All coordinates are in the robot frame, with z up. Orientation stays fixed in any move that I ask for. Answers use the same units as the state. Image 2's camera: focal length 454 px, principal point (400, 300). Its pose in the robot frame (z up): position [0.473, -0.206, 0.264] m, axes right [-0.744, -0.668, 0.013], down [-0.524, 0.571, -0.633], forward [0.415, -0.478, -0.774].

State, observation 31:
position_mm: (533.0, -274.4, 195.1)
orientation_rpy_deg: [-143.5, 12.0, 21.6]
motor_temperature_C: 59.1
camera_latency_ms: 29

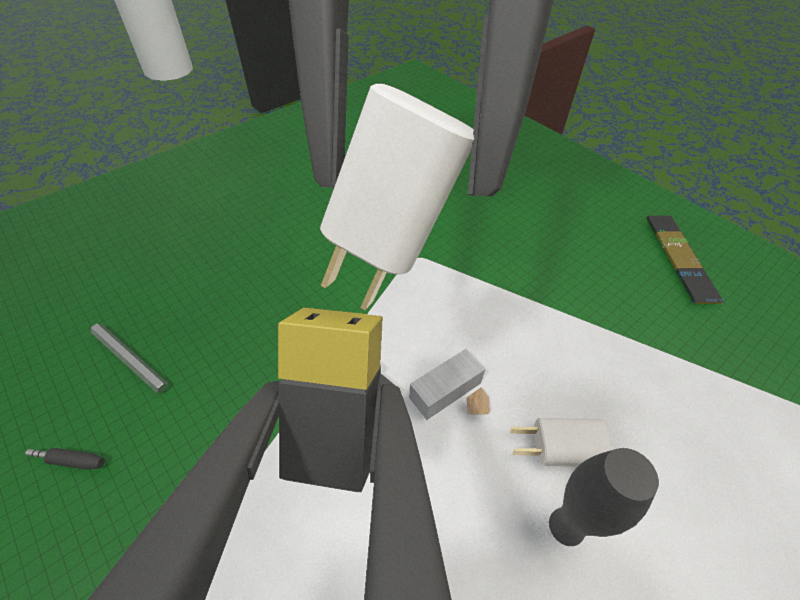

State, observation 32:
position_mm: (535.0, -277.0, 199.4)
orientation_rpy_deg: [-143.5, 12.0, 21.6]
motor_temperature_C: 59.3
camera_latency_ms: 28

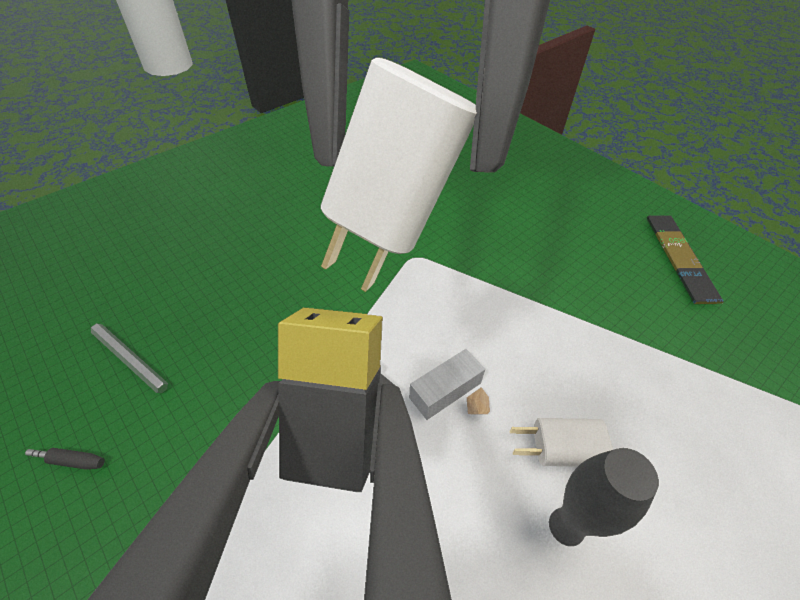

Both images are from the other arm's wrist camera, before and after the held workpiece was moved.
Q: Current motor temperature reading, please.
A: 59.3 C

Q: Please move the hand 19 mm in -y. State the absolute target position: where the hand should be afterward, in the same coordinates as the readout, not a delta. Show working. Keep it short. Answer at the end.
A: Now at (535.0, -277.0, 199.4)
Move by (0.0, -19.0, 0.0)
x: 535.0 + 0.0 = 535.0
y: -277.0 - 19.0 = -296.0
z: 199.4 + 0.0 = 199.4
=> (535.0, -296.0, 199.4)

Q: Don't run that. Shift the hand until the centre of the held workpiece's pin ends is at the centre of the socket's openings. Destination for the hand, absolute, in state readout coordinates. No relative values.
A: (534.4, -269.4, 187.5)

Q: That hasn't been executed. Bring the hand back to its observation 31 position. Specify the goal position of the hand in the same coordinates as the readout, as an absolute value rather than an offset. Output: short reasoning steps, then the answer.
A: Now at (535.0, -277.0, 199.4)
Move by (-2.0, 2.6, -4.3)
x: 535.0 - 2.0 = 533.0
y: -277.0 + 2.6 = -274.4
z: 199.4 - 4.3 = 195.1
=> (533.0, -274.4, 195.1)
